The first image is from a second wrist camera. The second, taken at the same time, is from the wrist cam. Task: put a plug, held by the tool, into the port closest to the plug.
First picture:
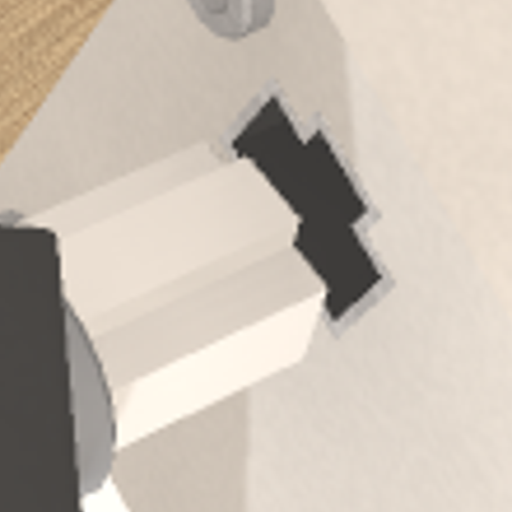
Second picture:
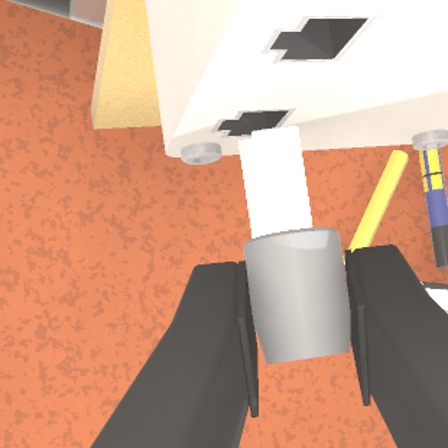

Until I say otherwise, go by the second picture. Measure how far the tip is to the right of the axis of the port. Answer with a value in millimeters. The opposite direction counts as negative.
2.5

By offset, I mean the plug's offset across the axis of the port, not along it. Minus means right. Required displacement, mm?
2.5 mm

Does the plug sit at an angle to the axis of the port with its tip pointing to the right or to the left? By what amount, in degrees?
1° left

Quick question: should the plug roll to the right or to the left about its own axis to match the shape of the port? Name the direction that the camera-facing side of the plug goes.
Right

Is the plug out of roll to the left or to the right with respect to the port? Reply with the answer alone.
Left

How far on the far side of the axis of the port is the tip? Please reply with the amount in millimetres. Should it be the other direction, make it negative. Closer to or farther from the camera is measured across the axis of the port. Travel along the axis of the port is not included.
0.3
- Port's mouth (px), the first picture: [304, 209]
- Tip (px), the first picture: [257, 248]
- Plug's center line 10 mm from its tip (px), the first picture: [110, 316]
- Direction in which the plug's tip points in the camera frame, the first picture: [0.84, -0.38, 0.40]
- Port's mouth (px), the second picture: [256, 123]
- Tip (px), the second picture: [275, 138]
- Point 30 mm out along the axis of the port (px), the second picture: [283, 324]
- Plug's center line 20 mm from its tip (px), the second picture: [295, 271]
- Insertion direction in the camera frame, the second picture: [-0.13, -0.99, 0.00]
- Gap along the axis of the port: 2.4 mm
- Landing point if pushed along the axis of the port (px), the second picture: [273, 122]
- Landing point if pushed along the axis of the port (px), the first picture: [291, 232]

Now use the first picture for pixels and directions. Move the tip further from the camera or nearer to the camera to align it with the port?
Nearer
